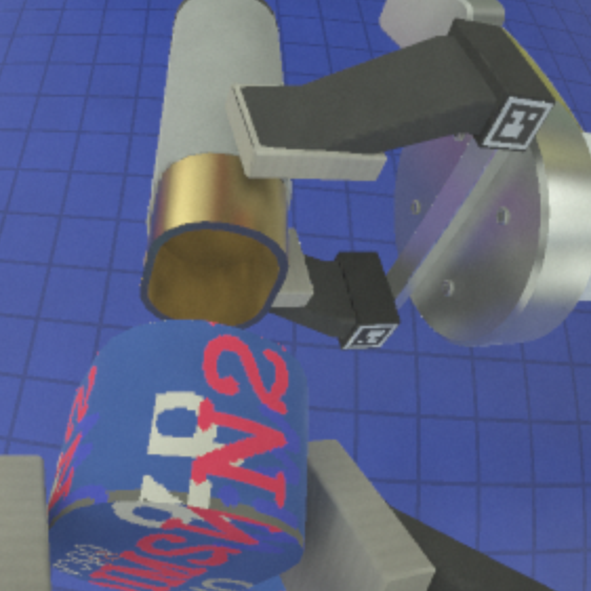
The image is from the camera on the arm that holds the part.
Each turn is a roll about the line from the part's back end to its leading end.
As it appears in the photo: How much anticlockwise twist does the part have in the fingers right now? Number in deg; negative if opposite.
-12
